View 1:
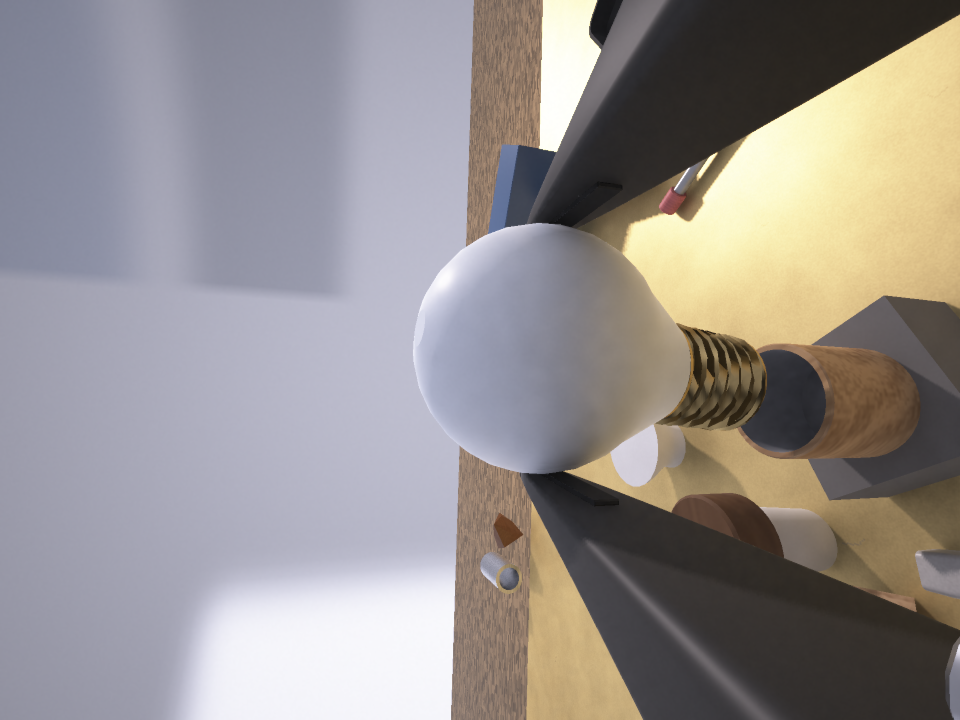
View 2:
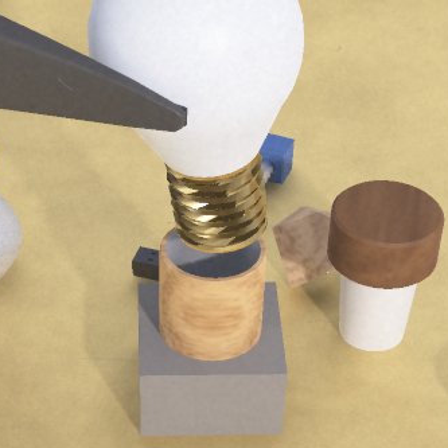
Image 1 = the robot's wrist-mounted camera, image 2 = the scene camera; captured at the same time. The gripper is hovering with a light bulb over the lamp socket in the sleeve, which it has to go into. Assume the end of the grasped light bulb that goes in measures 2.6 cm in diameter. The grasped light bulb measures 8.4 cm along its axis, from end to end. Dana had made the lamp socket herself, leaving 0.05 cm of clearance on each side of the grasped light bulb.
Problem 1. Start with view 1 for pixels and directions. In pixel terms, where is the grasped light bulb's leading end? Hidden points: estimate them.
[723, 384]
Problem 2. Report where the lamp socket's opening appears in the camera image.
[774, 400]
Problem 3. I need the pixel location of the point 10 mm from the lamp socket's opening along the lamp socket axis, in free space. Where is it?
[744, 399]
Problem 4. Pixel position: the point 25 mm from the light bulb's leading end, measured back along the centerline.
[650, 370]
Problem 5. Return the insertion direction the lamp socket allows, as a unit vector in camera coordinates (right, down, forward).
[0.96, 0.04, 0.27]
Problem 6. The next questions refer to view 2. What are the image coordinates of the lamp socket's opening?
[213, 248]
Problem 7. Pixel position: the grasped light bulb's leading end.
[222, 225]
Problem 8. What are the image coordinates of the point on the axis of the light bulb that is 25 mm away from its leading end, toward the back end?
[211, 149]
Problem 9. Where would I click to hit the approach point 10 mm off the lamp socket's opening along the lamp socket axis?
[214, 219]
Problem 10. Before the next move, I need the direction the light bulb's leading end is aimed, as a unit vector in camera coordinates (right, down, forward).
[0.11, 0.66, 0.74]
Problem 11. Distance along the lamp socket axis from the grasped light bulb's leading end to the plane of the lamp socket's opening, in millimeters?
12 mm
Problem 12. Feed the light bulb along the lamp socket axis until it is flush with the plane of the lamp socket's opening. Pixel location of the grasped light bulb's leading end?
[221, 260]
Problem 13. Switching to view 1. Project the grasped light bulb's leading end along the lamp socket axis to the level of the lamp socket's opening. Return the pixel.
[759, 385]
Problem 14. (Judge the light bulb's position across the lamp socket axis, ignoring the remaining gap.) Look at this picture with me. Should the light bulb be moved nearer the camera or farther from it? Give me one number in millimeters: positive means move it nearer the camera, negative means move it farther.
+5 mm
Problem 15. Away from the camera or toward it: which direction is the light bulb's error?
Away from the camera.
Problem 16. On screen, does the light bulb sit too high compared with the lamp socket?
Yes
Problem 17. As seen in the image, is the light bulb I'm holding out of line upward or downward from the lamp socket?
upward
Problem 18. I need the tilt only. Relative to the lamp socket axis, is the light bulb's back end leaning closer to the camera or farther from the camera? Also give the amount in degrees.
7° closer
